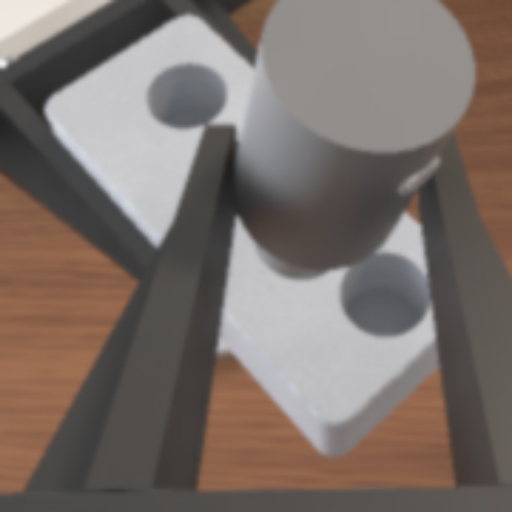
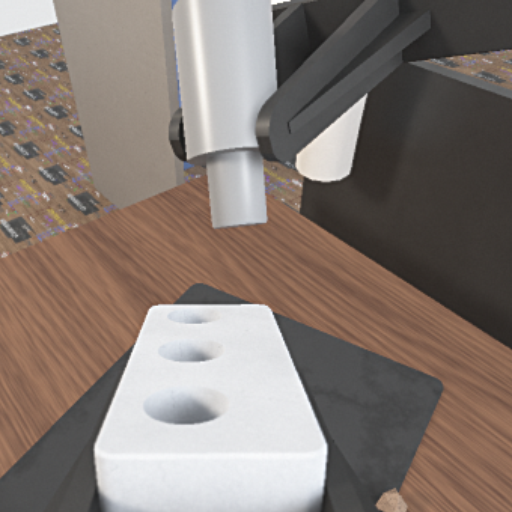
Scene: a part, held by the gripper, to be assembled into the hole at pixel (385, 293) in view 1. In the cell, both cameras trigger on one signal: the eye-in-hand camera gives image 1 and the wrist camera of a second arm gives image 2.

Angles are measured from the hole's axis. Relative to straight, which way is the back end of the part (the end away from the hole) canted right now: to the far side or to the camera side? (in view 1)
Camera side

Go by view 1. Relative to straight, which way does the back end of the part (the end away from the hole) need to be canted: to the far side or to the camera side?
Far side

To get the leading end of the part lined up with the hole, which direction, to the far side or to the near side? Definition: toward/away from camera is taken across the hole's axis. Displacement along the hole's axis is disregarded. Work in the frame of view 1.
far side

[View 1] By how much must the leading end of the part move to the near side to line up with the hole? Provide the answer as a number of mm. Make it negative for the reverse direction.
-3.1

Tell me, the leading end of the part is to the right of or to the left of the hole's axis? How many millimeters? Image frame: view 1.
left, 15.6 mm

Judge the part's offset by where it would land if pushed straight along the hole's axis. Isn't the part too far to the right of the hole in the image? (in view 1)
No

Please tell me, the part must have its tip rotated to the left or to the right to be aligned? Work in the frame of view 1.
To the right.

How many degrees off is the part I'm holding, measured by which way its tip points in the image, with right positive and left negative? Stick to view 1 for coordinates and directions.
-10°
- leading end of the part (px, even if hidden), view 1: [298, 237]
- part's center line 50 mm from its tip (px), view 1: [363, 73]
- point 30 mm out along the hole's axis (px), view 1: [394, 220]
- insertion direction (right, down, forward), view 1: [-0.04, 0.56, 0.83]
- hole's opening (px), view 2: [194, 315]
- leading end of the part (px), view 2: [239, 225]
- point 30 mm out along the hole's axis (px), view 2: [192, 217]
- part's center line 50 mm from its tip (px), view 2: [222, 26]
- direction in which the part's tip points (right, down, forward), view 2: [0.10, 0.97, 0.22]
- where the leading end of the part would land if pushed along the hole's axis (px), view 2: [238, 323]
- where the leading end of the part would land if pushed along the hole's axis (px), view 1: [302, 306]

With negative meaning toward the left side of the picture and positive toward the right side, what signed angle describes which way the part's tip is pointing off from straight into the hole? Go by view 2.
+6°

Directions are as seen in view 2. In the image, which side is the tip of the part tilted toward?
Right
